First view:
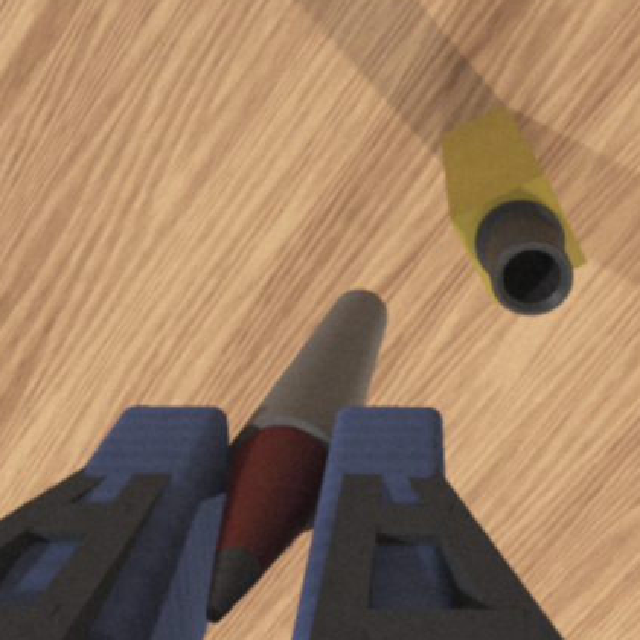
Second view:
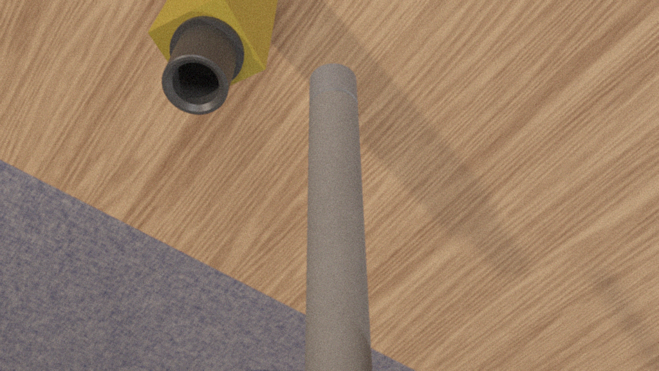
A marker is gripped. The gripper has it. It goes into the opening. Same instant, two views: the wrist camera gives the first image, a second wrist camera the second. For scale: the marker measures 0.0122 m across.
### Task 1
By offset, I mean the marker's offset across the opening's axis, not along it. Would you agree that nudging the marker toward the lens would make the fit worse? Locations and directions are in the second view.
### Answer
Yes
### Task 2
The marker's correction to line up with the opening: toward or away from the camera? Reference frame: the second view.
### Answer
Away
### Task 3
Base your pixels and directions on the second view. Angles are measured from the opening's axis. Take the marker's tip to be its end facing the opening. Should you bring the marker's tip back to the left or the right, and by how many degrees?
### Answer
The right, 3°
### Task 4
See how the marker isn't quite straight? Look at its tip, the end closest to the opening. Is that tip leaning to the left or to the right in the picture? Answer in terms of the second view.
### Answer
Left
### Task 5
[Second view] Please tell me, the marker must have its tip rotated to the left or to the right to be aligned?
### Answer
To the right.
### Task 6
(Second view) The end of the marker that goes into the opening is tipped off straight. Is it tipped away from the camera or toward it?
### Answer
toward
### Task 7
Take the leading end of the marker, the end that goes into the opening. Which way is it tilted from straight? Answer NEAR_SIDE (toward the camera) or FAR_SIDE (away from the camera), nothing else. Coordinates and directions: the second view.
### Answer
NEAR_SIDE
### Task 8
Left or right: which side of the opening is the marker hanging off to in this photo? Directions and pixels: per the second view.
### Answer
right
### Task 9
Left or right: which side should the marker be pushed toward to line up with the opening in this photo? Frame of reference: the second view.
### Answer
left
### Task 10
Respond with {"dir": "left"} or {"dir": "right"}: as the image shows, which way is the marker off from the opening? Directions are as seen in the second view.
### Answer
{"dir": "right"}
